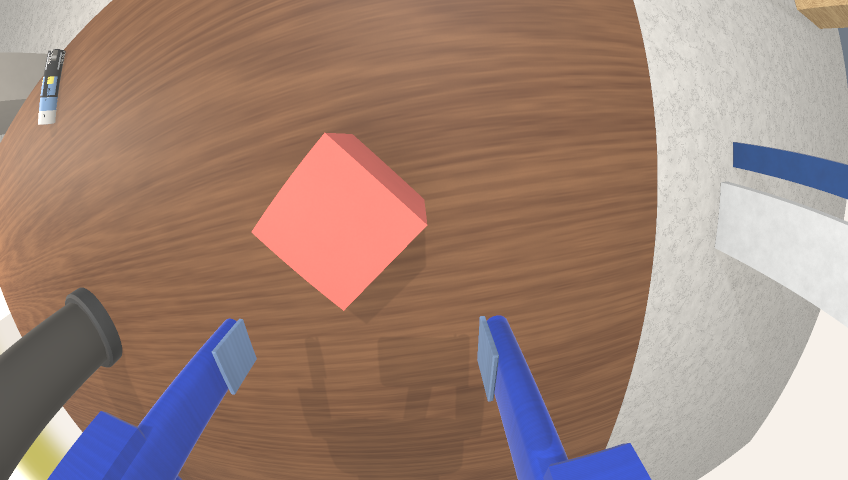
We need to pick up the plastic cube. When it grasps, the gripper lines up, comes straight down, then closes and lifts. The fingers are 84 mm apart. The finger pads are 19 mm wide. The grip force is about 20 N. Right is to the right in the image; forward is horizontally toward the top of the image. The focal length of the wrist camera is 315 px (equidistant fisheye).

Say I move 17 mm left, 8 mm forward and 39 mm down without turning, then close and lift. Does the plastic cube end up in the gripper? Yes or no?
No

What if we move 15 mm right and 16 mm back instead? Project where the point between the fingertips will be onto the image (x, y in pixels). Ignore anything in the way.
(400, 378)

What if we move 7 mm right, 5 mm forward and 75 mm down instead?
(390, 252)

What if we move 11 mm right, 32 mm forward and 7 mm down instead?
(383, 249)

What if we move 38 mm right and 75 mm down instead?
(446, 261)
